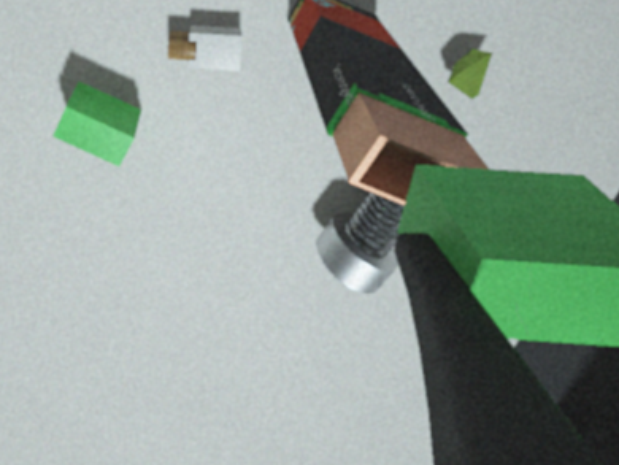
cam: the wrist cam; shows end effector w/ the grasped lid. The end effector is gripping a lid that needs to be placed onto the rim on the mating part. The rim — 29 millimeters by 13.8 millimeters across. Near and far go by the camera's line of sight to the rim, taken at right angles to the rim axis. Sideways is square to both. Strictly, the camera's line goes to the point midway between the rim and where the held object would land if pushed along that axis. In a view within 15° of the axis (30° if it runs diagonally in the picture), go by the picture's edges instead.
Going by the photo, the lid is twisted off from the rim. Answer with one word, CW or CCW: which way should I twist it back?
CW
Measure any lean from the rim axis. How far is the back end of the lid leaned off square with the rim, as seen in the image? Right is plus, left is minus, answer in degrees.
4°
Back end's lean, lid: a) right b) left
a
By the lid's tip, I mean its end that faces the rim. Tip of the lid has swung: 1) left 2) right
1
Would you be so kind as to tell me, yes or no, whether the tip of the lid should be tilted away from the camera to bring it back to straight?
Yes
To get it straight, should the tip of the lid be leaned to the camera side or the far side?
Lean it 4° to the far side.
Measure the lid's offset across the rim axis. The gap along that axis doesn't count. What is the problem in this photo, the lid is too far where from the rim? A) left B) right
B
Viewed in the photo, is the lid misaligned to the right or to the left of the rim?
Right
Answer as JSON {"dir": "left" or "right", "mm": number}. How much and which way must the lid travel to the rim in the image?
{"dir": "left", "mm": 8.6}
